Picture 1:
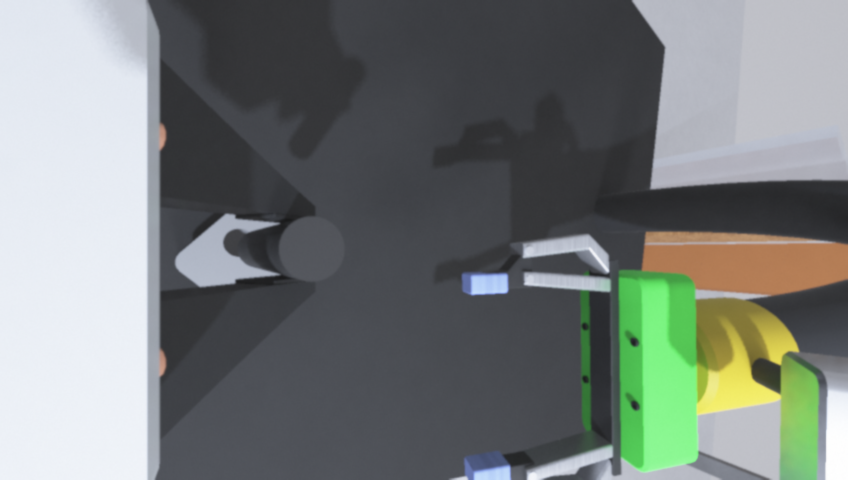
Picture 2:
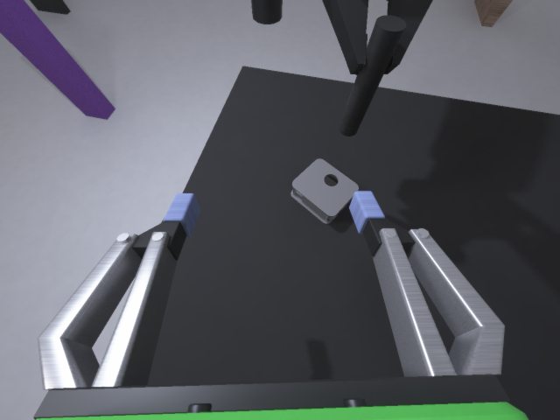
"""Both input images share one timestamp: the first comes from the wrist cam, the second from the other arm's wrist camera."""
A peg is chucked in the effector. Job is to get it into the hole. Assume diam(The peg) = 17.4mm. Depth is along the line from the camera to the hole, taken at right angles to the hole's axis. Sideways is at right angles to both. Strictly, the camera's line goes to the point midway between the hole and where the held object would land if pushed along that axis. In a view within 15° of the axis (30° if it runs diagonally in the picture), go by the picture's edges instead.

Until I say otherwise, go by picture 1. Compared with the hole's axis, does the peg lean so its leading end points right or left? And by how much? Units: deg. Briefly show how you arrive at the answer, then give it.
Leading end at [258, 249]
50 mm back along its center line: [285, 249]
If it were straight, that would be at [285, 249]
The difference has a component of 0.0 px right
At about 3.09 px/mm, that's 0.0 / 3.09 = 0.0 mm
Its rear end leans asin(0.0 / 50) = 0° that way
So: 0°
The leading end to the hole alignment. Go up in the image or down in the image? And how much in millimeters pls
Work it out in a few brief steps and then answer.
Leading end at [258, 249], hole at [239, 242]
Gap along the axis ≈ 85.6 mm
Pushed straight in, it lands at [235, 249]
Its miss has a component of 6.3 px down in the image
Scale that way ≈ 1.5 px/mm
Offset = 6.3 / 1.5 = 4.2 mm
So: Up, 4.2 mm
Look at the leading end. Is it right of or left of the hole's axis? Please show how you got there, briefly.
Leading end at [258, 249], hole at [239, 242]
Gap along the axis ≈ 85.6 mm
Pushed straight in, it lands at [235, 249]
Its miss has a component of 3.8 px left
Scale that way ≈ 1.7 px/mm
Offset = 3.8 / 1.7 = 2.2 mm
So: Left
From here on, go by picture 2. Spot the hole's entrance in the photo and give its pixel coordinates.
[331, 180]
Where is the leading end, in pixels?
[347, 129]
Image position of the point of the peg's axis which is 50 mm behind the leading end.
[369, 76]
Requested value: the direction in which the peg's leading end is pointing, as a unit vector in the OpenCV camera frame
[-0.01, 0.40, 0.91]
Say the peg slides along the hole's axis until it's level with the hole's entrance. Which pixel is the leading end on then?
[327, 178]
